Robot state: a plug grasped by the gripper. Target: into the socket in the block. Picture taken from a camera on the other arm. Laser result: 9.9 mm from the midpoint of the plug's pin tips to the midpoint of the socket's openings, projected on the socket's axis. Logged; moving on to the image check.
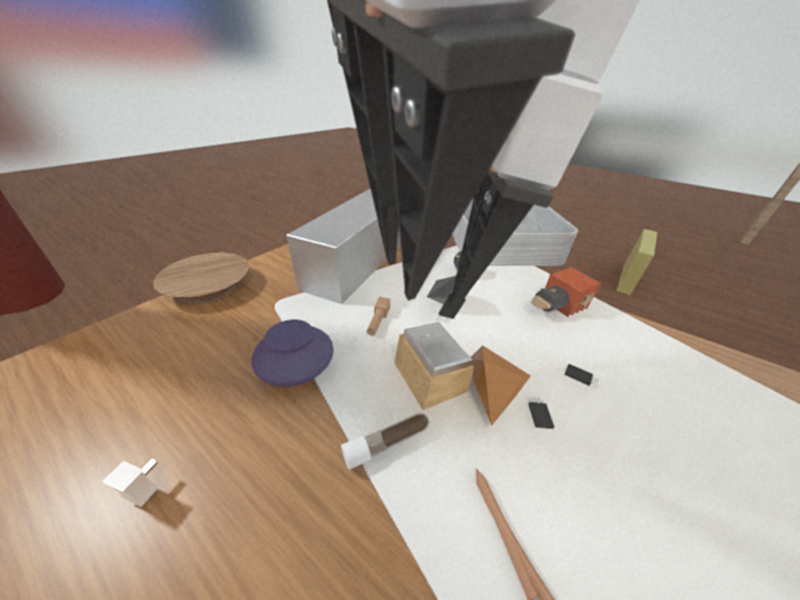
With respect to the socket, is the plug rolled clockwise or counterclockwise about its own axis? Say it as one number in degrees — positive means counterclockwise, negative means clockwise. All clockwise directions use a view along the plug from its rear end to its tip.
-19

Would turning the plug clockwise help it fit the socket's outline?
No.

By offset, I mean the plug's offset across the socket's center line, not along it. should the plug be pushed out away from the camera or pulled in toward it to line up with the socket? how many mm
pulled in toward the camera, 10.9 mm

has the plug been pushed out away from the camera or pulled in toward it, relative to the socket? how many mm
pushed out away from the camera, 10.9 mm
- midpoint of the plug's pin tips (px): (442, 321)
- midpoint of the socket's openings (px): (427, 336)
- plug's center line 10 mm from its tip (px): (448, 312)
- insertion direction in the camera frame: [-0.14, 0.82, 0.56]
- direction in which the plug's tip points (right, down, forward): [-0.37, 0.75, 0.54]
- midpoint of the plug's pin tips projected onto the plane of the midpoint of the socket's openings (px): (439, 331)
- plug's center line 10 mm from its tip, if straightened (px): (445, 312)
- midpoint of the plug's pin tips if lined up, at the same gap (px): (429, 326)
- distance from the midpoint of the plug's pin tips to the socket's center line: 14.2 mm
